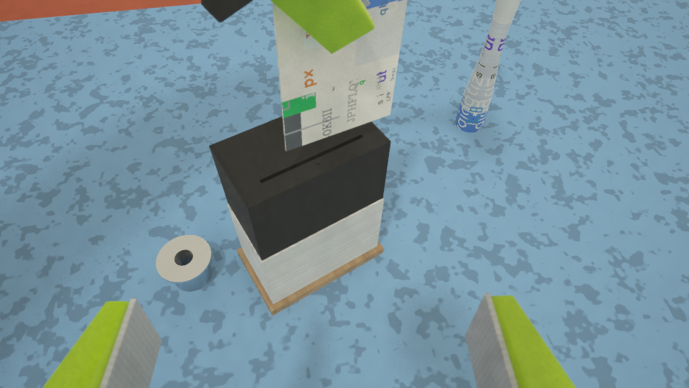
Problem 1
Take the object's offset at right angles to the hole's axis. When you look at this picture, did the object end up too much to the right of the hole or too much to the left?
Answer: right

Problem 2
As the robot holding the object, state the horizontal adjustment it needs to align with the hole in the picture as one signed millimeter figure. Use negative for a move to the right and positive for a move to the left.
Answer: +12.5 mm

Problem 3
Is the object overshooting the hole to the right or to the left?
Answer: right

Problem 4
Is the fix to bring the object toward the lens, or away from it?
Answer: Toward the lens, 4.3 mm.

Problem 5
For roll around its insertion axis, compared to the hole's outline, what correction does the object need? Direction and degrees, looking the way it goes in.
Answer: Counterclockwise 3°

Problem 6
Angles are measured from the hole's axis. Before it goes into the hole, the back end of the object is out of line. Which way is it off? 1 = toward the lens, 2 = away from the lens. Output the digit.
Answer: 2

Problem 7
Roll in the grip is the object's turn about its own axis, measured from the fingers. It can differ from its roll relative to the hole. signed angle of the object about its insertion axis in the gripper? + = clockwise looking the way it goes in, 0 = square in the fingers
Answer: -24°
